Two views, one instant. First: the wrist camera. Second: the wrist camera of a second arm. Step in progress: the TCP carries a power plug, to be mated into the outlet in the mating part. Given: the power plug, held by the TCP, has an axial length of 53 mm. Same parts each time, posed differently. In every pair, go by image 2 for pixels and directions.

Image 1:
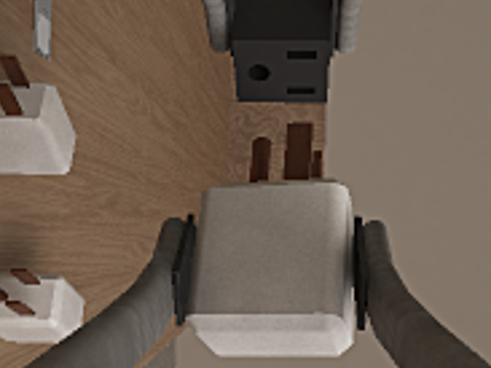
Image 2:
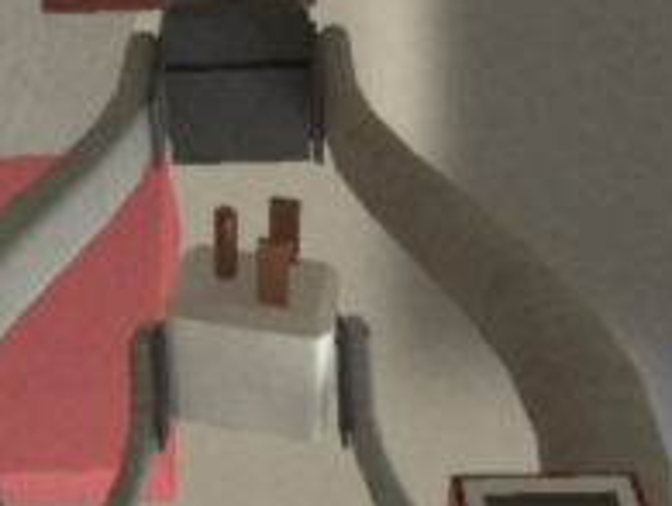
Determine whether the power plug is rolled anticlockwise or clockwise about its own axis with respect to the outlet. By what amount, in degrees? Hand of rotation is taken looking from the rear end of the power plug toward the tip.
anticlockwise, 11°

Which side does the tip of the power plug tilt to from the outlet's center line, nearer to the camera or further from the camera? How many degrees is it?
nearer, 6°

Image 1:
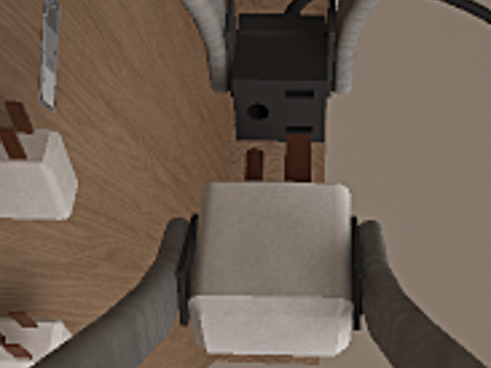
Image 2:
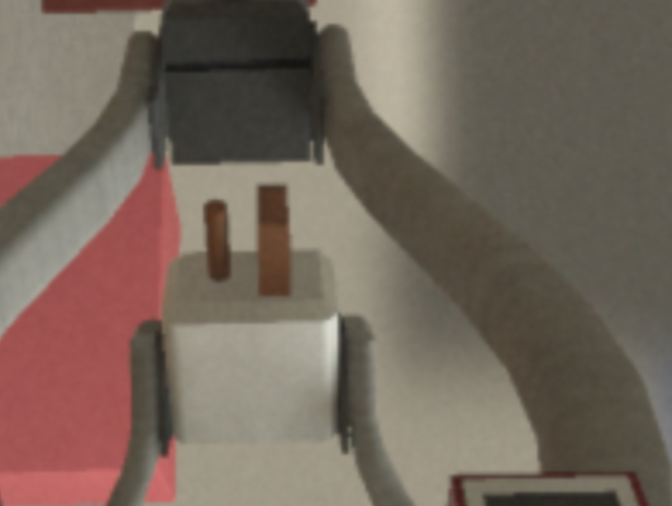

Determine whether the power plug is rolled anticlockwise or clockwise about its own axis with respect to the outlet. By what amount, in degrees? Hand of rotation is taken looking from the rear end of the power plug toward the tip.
0°

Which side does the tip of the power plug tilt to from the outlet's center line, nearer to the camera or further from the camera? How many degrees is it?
0°

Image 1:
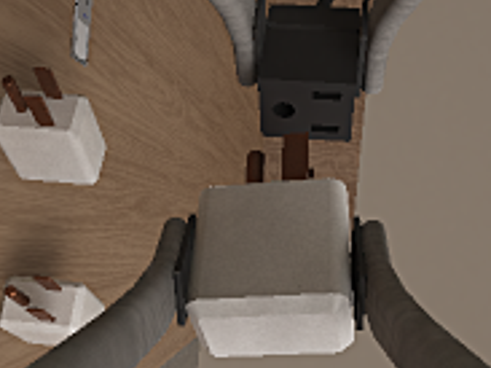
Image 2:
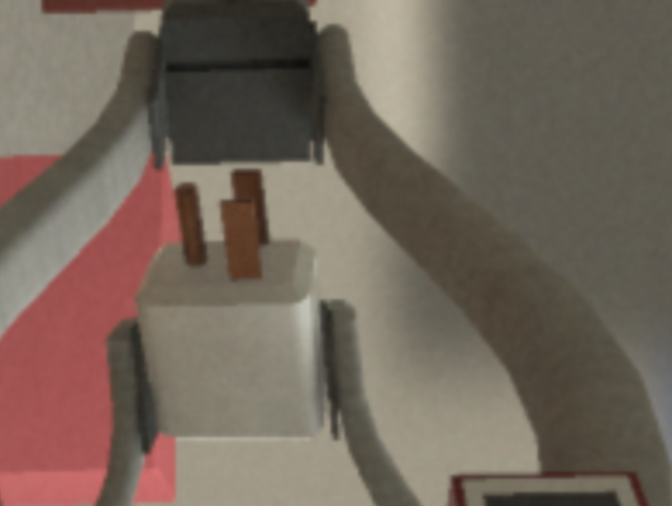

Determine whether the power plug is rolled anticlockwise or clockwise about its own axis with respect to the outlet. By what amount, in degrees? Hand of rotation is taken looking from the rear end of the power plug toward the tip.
anticlockwise, 7°

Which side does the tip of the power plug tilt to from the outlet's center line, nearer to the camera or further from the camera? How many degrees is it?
further, 6°

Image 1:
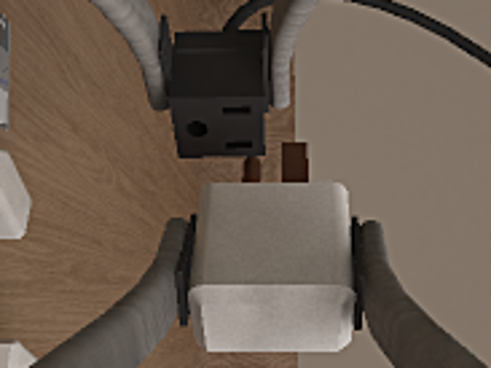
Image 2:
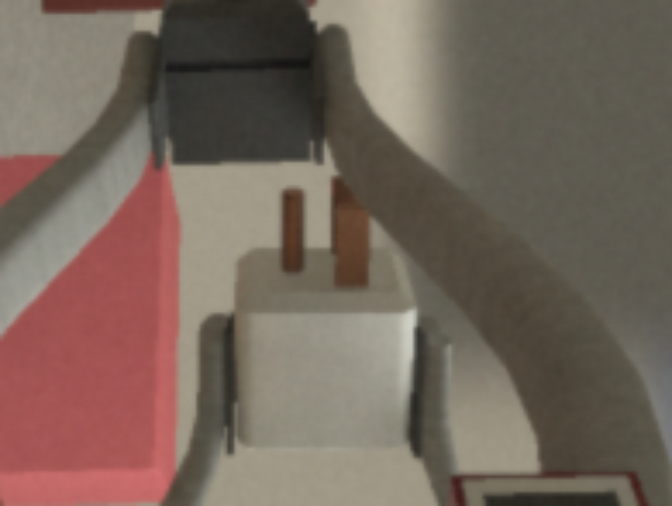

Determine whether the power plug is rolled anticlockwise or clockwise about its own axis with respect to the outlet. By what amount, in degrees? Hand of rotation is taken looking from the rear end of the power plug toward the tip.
0°

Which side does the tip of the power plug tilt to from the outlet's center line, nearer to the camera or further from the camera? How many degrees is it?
further, 6°

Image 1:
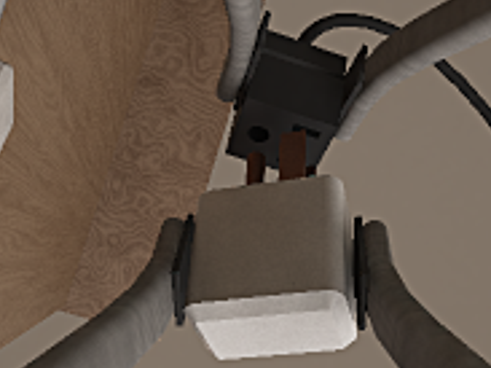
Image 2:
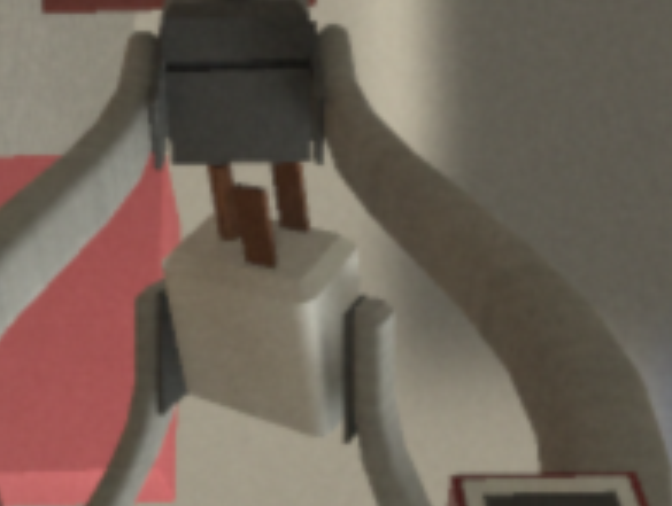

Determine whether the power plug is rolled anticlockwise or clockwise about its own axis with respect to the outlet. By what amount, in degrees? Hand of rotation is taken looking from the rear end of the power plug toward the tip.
anticlockwise, 31°

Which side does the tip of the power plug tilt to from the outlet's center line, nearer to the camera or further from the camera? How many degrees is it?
further, 2°

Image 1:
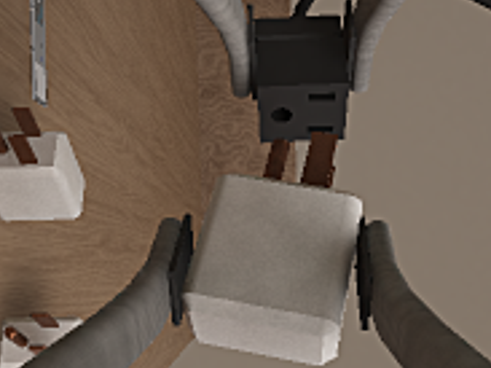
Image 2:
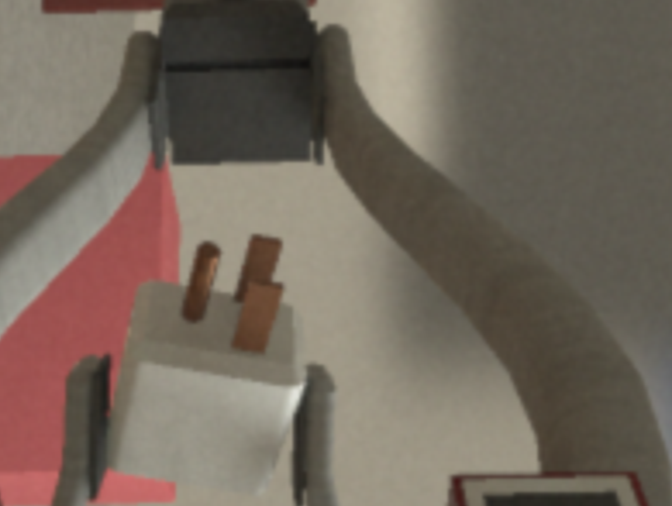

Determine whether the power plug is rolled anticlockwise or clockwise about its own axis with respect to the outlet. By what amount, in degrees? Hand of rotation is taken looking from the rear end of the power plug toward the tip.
0°

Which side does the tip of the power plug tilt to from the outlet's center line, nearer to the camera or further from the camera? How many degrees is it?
nearer, 4°
